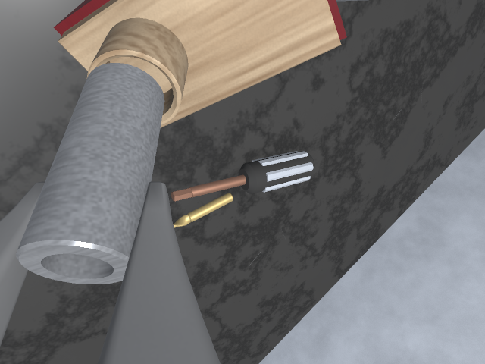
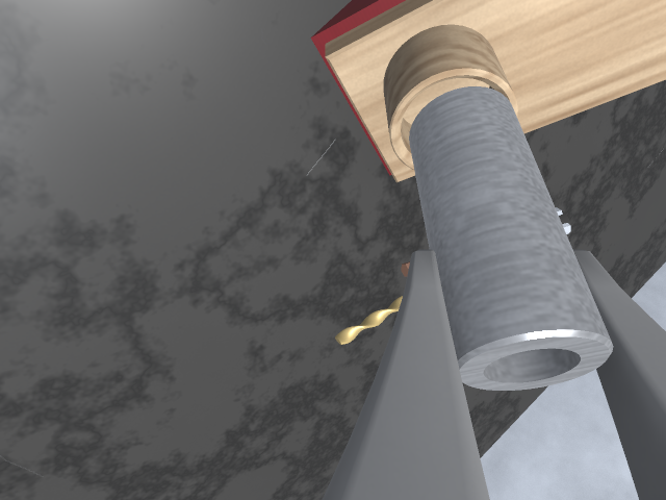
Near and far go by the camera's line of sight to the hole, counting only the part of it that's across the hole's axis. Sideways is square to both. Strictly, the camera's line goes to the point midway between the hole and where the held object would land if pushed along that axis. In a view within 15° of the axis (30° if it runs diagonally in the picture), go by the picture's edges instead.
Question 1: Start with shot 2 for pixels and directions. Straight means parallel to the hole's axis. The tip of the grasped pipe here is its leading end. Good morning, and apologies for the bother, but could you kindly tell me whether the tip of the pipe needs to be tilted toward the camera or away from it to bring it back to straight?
Away
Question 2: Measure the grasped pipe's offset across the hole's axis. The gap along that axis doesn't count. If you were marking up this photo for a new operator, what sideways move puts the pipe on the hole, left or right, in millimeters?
Left, 2 mm
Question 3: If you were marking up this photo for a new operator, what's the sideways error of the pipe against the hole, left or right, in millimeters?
Right, 2 mm
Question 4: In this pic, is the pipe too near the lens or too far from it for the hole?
Too near
